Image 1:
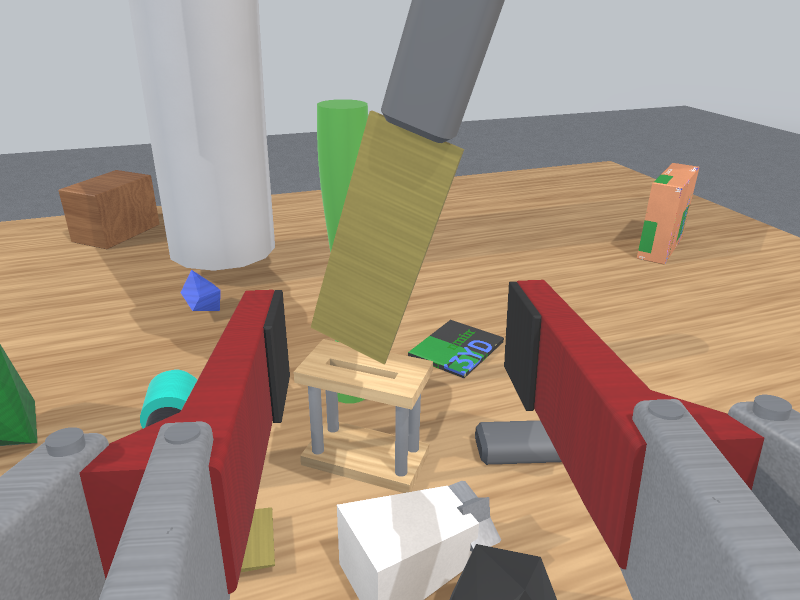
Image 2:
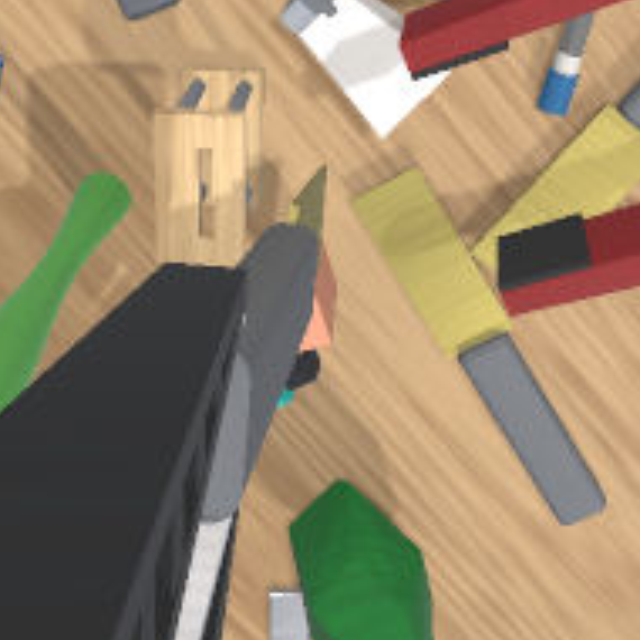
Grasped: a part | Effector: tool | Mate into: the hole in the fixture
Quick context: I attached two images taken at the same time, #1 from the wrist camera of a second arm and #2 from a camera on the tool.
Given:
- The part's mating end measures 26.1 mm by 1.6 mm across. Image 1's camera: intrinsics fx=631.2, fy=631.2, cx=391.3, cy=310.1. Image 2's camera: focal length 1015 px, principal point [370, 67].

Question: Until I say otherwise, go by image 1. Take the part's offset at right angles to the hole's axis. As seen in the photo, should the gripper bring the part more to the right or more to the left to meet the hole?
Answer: It should bring it more to the right.

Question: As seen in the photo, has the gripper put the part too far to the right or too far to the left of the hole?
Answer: It has put it too far to the left.

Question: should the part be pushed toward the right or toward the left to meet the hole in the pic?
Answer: toward the right

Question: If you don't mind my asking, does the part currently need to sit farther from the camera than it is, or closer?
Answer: farther

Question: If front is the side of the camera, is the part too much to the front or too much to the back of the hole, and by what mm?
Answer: Too much to the front, 37 mm.

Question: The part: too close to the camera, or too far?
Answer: Too close

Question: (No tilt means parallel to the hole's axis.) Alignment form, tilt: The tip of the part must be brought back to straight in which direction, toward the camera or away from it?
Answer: The tip must be brought back 5° toward the camera.

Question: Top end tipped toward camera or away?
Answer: toward

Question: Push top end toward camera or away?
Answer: away

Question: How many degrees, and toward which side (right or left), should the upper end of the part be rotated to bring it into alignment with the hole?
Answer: 16° to the left
